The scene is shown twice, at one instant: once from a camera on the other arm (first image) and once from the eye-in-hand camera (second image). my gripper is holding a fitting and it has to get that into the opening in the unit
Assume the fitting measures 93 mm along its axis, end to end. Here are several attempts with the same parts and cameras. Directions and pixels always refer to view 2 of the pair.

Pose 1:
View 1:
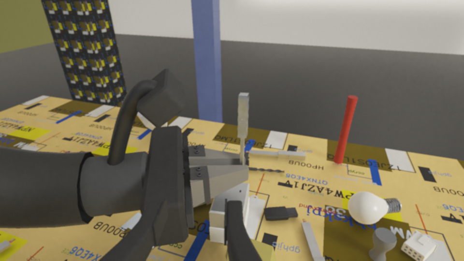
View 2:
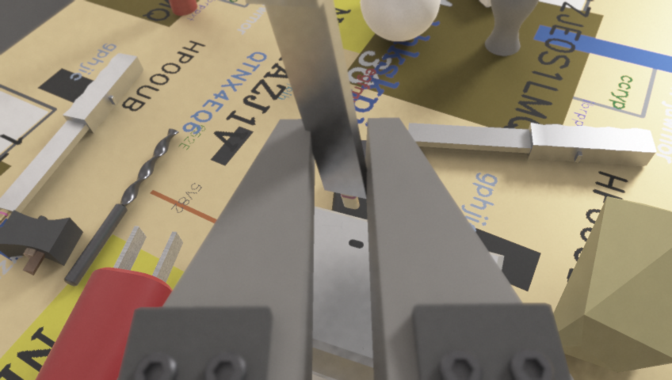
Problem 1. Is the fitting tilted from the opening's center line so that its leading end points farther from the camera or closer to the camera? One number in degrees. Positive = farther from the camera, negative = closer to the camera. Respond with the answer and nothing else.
-2.1

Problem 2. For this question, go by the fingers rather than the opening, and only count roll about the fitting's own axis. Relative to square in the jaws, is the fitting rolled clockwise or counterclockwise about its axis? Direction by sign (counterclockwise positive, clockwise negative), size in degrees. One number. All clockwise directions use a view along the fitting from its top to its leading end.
-21.7

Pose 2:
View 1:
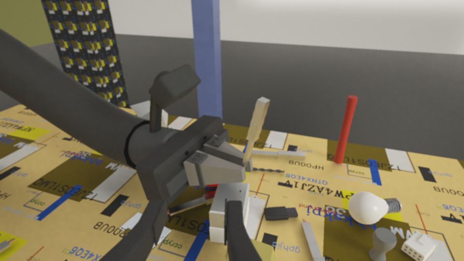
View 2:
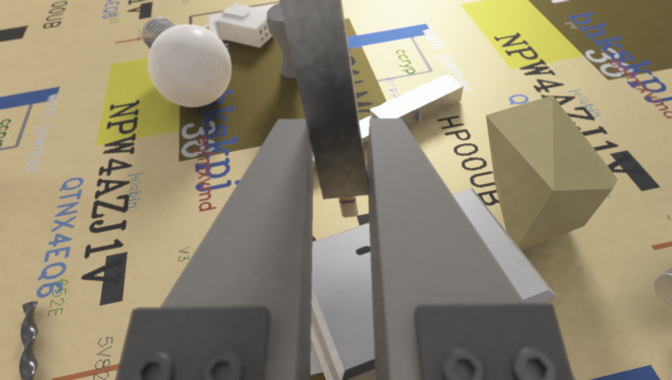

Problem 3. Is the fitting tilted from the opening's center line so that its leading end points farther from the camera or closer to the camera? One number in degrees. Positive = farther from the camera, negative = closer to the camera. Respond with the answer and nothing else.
-11.2

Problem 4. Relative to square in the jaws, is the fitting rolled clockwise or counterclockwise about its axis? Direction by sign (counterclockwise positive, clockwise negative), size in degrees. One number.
-2.6
